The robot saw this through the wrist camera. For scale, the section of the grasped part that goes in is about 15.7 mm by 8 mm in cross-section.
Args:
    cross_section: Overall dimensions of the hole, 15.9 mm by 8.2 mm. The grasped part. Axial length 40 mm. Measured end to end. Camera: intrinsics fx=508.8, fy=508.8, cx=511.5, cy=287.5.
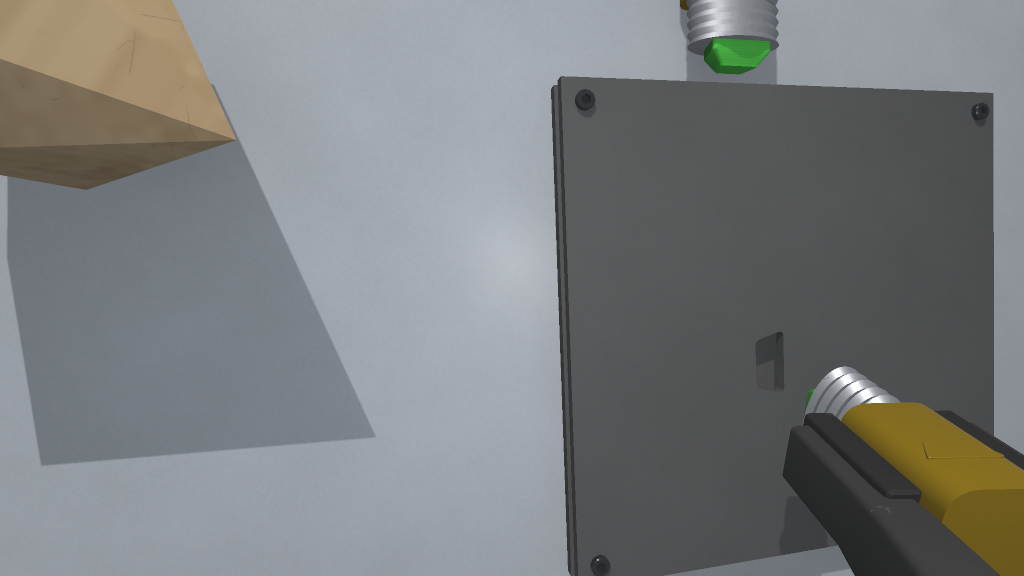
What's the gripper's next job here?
Swing the grasped part's back end 18° up in the image and 5° farther from the camera, pivoting on its tip. Move the grasped part 6 mm up in the image and 4 mm farther from the camera. Then push it straight in.
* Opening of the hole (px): (769, 363)
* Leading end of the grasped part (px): (817, 405)
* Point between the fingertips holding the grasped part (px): (869, 444)
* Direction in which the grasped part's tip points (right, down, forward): [-0.02, -0.30, 0.95]
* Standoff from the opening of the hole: 22 mm
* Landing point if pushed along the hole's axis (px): (750, 383)
